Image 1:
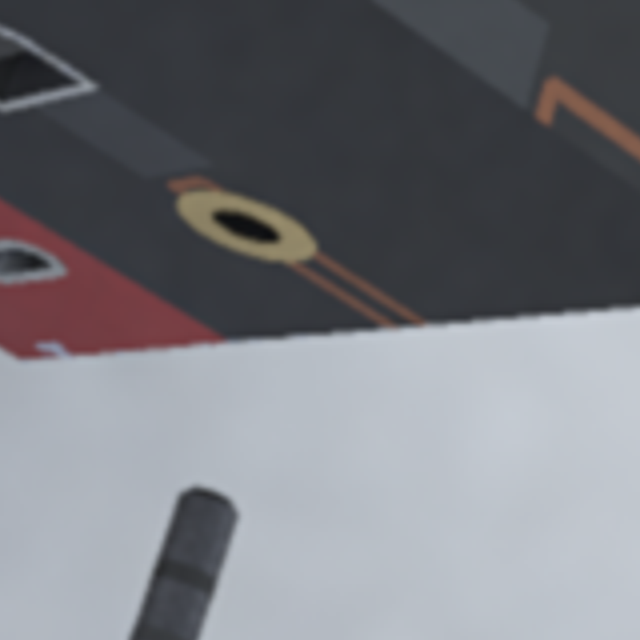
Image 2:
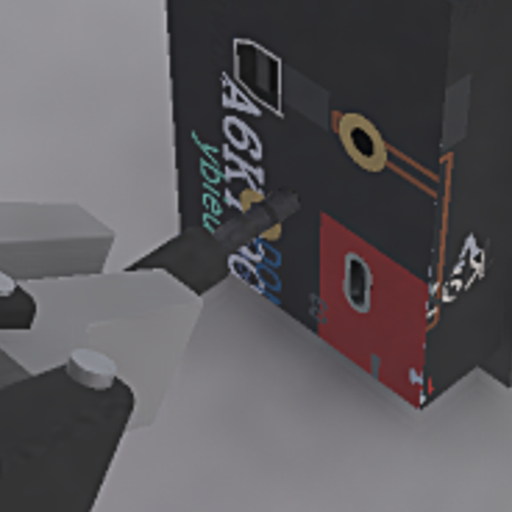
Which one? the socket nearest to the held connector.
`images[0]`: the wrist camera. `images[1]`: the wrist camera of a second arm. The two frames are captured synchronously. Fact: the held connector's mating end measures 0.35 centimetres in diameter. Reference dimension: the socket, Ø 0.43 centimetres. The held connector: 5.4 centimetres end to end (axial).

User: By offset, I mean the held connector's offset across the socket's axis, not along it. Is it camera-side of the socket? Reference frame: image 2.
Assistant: Yes.
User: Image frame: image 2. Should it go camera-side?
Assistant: No.
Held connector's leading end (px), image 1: (212, 496)
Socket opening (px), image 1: (246, 226)
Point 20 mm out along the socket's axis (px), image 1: (128, 564)
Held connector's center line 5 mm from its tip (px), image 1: (181, 586)
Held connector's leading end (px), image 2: (292, 196)
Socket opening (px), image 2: (363, 142)
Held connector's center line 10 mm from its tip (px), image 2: (232, 236)
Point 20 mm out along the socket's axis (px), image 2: (249, 217)
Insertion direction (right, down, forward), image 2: [0.70, -0.51, 0.51]
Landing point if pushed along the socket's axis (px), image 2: (377, 140)
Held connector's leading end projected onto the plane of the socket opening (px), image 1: (296, 243)
